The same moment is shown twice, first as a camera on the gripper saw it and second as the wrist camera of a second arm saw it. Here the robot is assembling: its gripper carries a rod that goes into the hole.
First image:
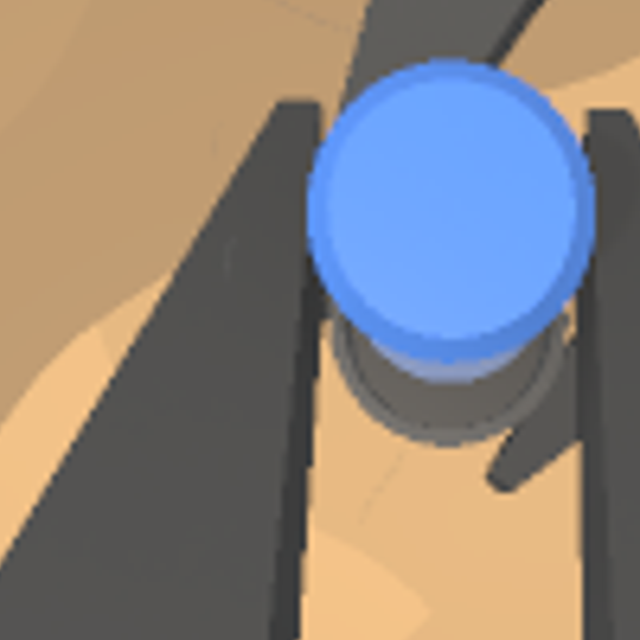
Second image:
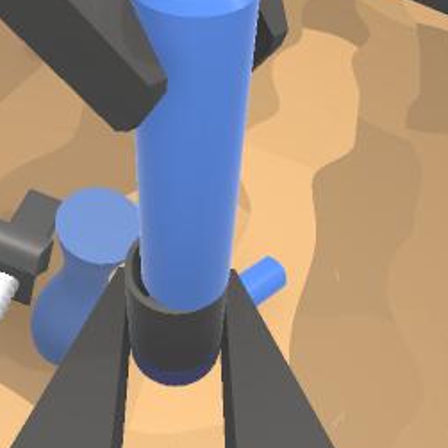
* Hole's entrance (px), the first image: [448, 316]
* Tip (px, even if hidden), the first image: [449, 276]
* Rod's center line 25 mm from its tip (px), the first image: [450, 254]
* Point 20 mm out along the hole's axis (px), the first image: [448, 303]
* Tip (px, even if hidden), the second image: [185, 273]
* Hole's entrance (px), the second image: [176, 265]
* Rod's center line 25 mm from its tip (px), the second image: [188, 181]
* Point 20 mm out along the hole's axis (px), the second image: [177, 194]
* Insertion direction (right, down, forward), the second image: [-0.01, 0.79, 0.61]
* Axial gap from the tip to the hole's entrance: 1.1 mm
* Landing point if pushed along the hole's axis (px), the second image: [185, 277]
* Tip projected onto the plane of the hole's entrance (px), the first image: [449, 277]
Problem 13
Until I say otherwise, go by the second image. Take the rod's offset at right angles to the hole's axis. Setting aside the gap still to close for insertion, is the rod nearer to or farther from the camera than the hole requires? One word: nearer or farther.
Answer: nearer
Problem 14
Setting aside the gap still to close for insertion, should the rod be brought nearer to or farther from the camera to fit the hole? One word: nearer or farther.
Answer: farther
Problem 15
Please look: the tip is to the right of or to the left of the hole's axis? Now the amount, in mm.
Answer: 1.6 mm right
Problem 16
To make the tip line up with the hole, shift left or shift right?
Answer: Left
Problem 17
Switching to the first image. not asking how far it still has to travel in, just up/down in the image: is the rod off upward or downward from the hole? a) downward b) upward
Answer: b
